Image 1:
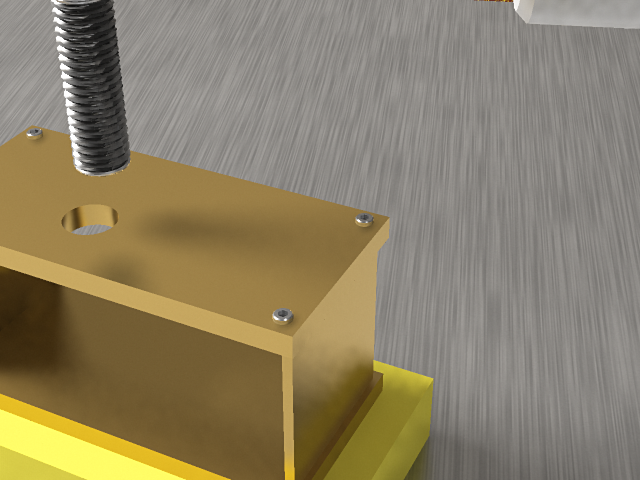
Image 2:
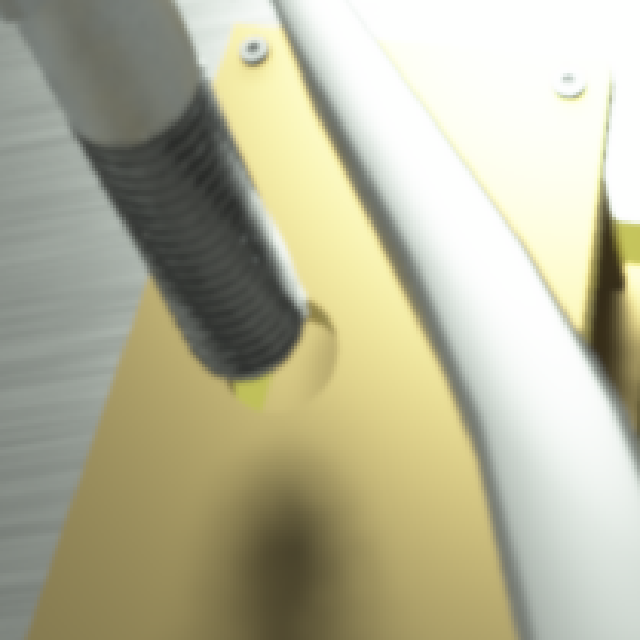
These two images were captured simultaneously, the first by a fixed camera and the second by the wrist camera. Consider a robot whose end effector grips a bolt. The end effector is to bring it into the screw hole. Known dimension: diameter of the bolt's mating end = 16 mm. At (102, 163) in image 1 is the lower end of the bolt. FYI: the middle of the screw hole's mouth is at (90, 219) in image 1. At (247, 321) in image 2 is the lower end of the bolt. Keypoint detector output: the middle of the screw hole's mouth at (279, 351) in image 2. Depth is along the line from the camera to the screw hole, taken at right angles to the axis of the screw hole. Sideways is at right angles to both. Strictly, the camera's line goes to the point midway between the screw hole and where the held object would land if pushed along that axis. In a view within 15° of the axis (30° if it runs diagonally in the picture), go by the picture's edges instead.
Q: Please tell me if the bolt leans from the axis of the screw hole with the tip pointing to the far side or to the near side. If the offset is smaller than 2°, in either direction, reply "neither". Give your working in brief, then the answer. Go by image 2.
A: Tip at (247, 321)
50 mm back along its center line: (130, 79)
If it were straight, that would be at (130, 79)
The difference has a component of 0.0 px to the far side
At about 7.41 px/mm, that's 0.0 / 7.41 = 0.0 mm
Its upper end leans asin(0.0 / 50) = 0° that way
=> neither
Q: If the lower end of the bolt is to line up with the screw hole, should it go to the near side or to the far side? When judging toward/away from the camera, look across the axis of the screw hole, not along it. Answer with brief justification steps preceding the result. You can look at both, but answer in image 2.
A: Image 2: tip at (247, 321), screw hole at (279, 351)
Image 1: tip at (102, 163), screw hole at (90, 219)
Let g be the gap along the axis, d the offset away from image 2's camera, and s the offset to the right in image 2
s ≈ -2.0 mm
In image 2 it looks 4.7 mm out along the axis: 0.5 g + 0.87 d + 0.01 s = 4.7
In image 1 it looks 14.9 mm out along the axis: 0.85 g - 0.01 d + 0.53 s = 14.9
Solving: g = 18.7 mm, d = -5.3 mm
=> far side
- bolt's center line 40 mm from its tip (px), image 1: (85, 28)
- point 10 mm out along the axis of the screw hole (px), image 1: (86, 189)
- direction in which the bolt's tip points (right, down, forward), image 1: [0.00, 0.83, 0.56]
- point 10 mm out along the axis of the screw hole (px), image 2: (261, 313)
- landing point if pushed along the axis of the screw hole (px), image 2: (282, 394)
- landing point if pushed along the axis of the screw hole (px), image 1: (109, 220)
